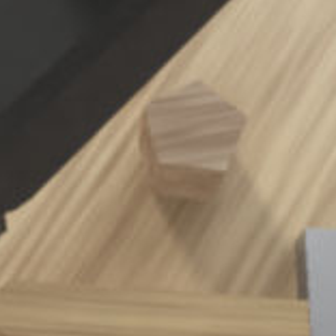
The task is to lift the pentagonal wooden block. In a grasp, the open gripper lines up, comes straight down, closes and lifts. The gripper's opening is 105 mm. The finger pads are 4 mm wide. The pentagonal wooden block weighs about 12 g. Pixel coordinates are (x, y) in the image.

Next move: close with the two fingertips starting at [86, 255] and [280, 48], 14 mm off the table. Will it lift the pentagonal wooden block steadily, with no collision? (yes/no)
yes
